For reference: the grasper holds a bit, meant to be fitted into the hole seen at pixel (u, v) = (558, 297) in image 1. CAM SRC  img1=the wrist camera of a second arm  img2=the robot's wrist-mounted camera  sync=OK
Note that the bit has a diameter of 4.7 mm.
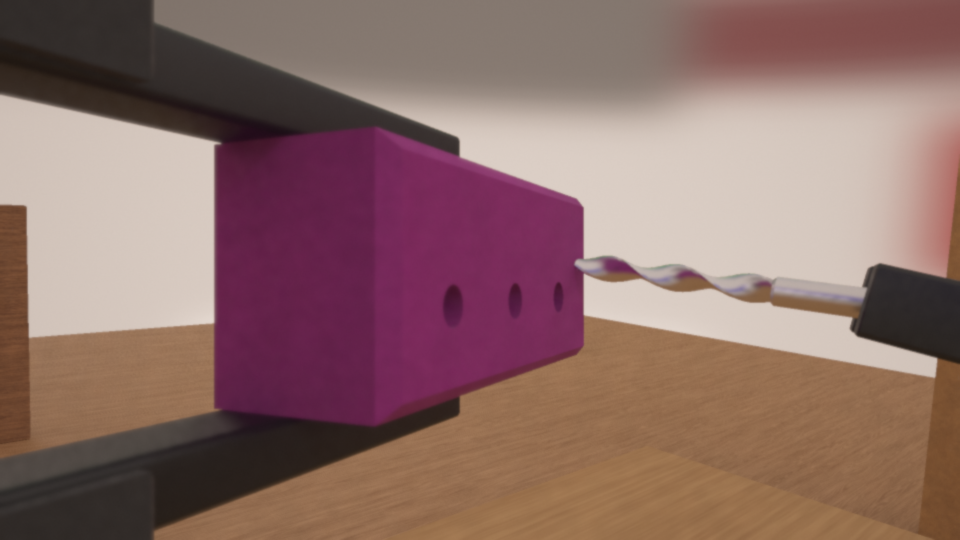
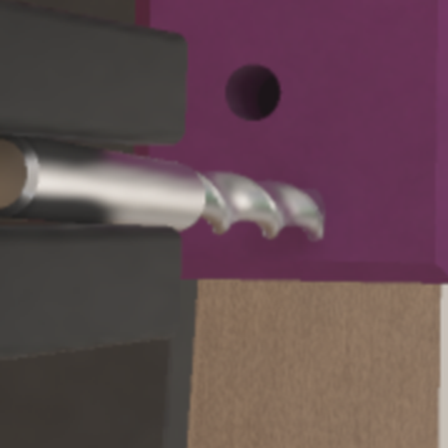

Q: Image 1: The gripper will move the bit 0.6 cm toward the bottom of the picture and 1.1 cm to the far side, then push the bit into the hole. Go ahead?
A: Not yet. That move goes the wrong way. Swing the bit's tail end 8° toward the top of the picture and 3° to the far side, pivoting on its leading end. Shift the bit 0.6 cm toward the bottom of the picture and 1.1 cm to the near side. Then guide it straight in.

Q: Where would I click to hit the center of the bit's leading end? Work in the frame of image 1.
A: [579, 264]

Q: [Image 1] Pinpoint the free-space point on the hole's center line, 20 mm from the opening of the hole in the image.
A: [683, 299]

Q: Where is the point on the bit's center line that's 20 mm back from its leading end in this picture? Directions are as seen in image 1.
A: [692, 280]

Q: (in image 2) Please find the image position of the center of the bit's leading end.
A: [313, 215]

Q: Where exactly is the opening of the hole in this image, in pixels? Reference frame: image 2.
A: [252, 92]

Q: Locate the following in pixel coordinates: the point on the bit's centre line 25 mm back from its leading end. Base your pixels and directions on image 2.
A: [213, 202]

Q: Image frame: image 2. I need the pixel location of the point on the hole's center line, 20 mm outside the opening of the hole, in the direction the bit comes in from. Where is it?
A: [200, 80]

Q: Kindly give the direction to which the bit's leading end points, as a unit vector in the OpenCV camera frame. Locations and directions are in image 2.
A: [0.31, 0.04, 0.95]

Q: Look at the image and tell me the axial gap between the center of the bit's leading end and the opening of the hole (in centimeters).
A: 0.0 cm

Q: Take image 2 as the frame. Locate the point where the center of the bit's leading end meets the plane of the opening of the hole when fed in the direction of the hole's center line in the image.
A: [314, 215]

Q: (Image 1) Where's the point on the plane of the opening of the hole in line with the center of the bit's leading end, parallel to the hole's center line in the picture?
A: [577, 264]
